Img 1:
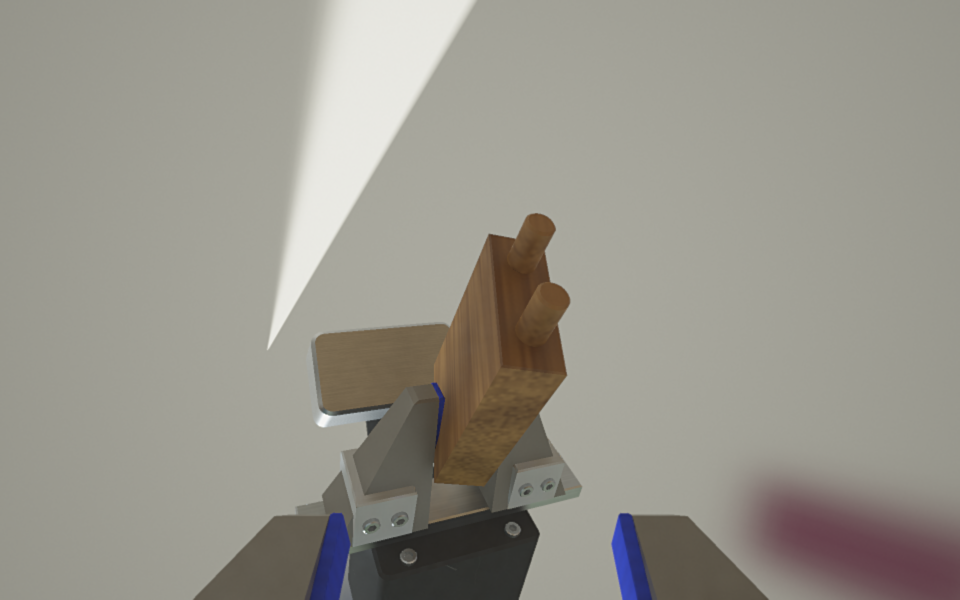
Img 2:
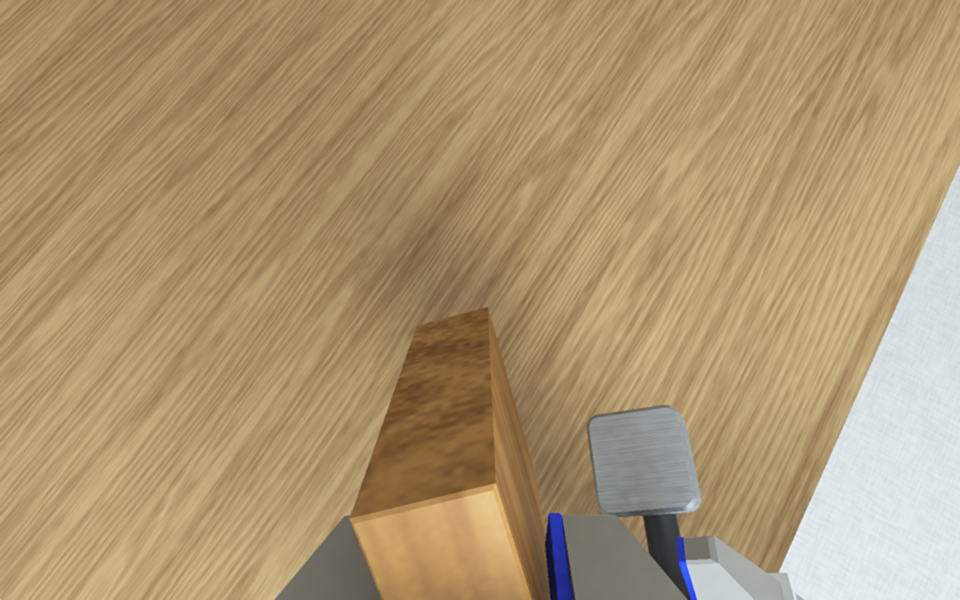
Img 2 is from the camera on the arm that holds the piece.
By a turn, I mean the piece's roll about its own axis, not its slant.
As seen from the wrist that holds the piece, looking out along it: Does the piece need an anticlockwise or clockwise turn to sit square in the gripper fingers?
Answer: Clockwise

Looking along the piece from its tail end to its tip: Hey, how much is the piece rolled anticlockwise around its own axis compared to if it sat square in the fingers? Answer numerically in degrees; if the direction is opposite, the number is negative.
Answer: 15

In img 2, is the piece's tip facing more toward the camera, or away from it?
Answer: Away

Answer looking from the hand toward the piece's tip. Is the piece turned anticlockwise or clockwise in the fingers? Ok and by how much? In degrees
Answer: Anticlockwise, 15°
